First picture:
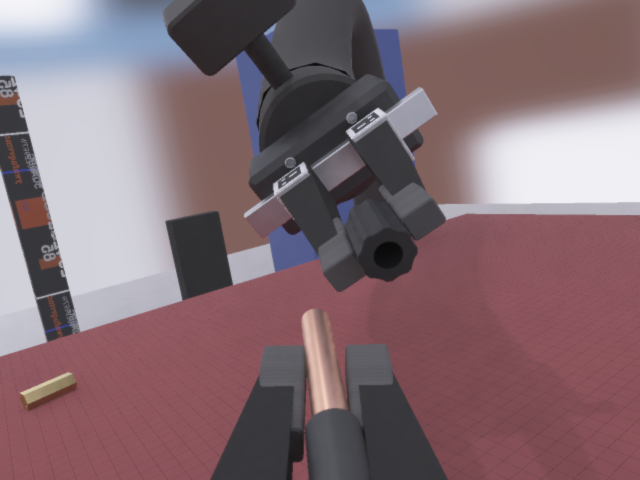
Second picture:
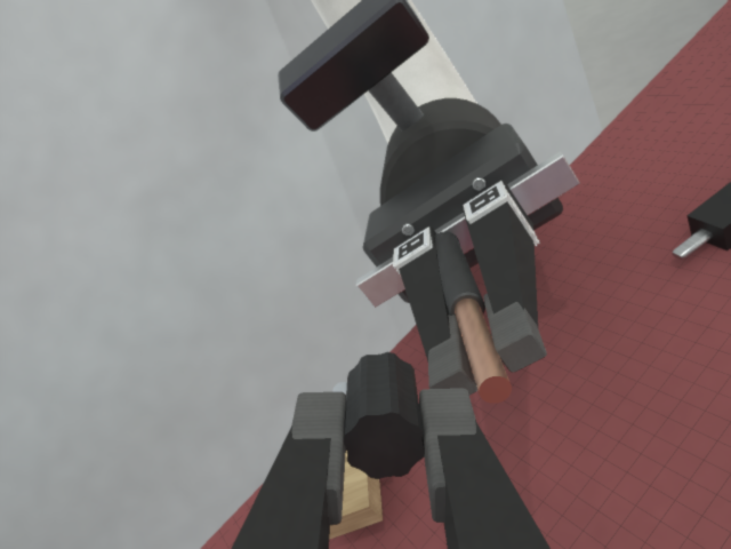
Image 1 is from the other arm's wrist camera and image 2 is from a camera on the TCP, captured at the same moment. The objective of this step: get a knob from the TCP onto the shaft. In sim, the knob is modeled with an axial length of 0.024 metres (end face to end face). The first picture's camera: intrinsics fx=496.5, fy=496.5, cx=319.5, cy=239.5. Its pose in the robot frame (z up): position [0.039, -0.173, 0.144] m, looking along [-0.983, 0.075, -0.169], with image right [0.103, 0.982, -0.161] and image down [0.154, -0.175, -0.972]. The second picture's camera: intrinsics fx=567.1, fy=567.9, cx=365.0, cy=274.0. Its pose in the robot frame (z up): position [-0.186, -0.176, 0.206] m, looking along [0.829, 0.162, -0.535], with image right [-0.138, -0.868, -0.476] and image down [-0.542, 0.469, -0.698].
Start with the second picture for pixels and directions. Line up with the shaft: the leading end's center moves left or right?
Right
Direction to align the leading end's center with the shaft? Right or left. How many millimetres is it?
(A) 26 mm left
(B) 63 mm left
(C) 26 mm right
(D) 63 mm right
C
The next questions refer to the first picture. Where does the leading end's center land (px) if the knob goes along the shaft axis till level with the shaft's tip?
[388, 256]
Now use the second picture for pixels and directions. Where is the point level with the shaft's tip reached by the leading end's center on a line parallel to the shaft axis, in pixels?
[381, 379]
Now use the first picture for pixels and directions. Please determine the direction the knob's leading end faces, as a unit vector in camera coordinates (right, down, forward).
[0.11, 0.39, -0.92]
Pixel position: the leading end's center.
[388, 255]
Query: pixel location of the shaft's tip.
[315, 321]
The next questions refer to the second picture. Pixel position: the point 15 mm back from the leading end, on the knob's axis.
[383, 420]
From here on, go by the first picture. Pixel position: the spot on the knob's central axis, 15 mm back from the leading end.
[376, 234]
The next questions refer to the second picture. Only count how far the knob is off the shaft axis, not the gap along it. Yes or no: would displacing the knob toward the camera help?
No
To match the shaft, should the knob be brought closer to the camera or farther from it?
Farther
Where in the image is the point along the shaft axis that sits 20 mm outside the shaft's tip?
[515, 446]
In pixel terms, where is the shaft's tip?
[495, 389]
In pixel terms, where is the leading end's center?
[382, 381]
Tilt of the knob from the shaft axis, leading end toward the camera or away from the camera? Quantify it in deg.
Away, 1.8°
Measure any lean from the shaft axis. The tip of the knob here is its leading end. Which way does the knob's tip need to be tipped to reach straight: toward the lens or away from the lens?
Toward the lens, by 1.8°.
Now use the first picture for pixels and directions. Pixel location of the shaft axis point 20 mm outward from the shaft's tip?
[310, 288]
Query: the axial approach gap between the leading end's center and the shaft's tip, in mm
1 mm
